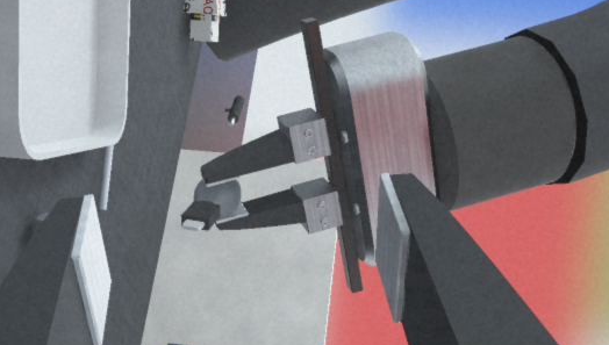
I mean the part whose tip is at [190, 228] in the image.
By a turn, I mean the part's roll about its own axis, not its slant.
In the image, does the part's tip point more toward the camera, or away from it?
Toward
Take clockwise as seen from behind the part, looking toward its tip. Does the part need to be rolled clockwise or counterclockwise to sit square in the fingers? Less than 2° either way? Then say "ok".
Clockwise
